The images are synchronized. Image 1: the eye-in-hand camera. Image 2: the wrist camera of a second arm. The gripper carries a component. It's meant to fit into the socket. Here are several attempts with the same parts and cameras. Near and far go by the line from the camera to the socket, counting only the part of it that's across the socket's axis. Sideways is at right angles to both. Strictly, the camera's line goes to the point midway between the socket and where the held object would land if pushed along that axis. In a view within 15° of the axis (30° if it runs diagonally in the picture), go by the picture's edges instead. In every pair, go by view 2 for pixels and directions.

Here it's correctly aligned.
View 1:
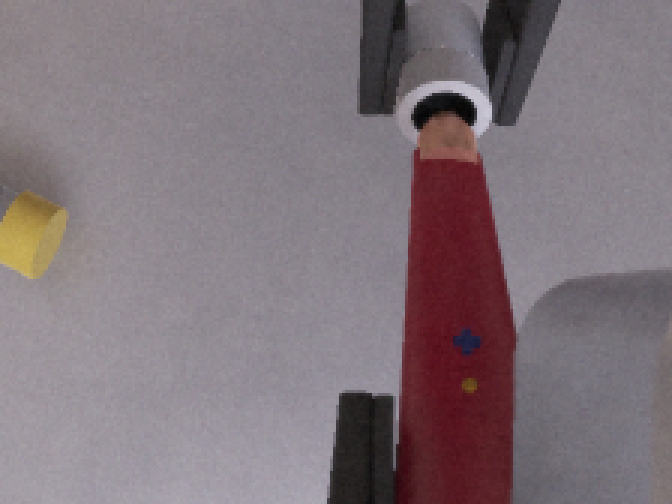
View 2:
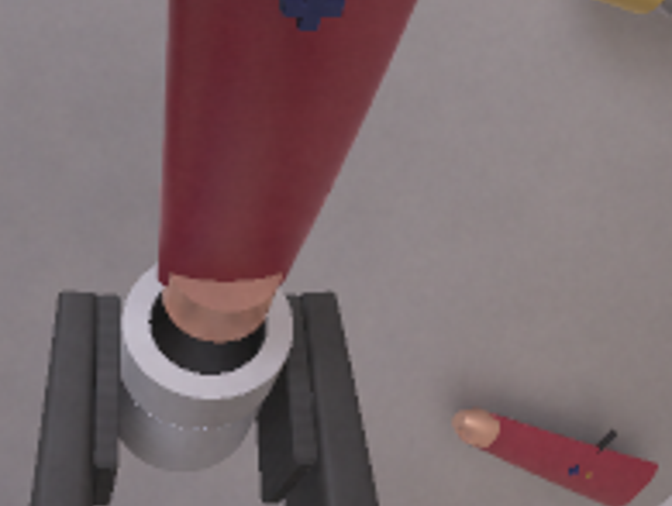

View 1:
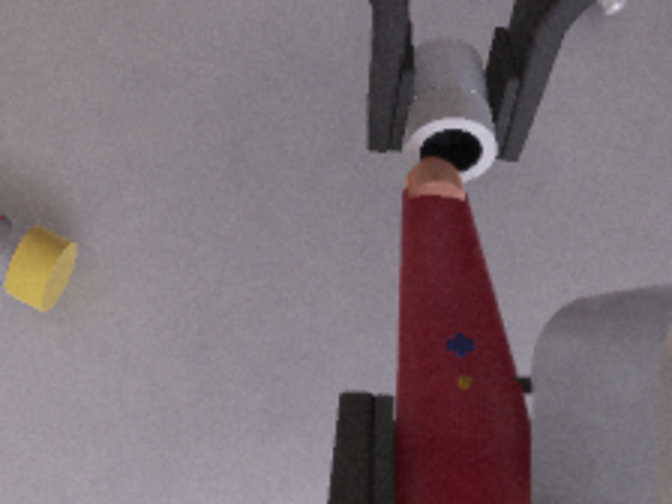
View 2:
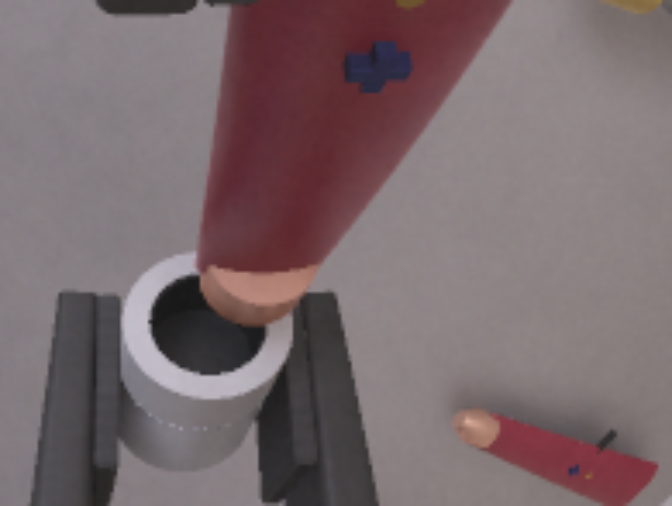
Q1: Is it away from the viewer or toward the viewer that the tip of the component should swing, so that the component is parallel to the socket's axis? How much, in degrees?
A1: Toward, 8 degrees

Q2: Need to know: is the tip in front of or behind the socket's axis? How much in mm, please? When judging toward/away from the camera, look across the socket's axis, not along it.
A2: Behind, 3.3 mm

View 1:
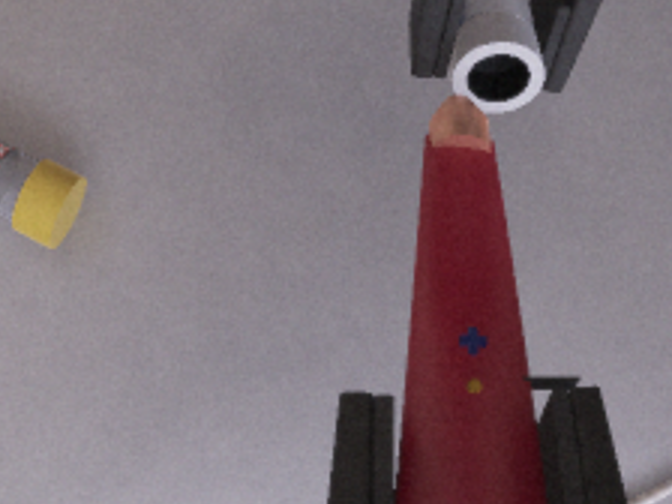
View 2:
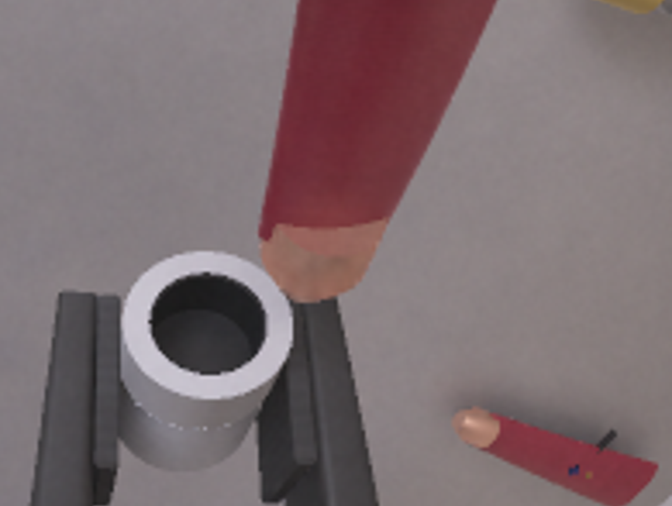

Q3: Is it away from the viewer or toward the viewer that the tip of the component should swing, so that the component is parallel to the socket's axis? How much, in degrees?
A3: Away, 4 degrees

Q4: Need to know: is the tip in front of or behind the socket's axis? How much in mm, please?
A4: Behind, 3.4 mm
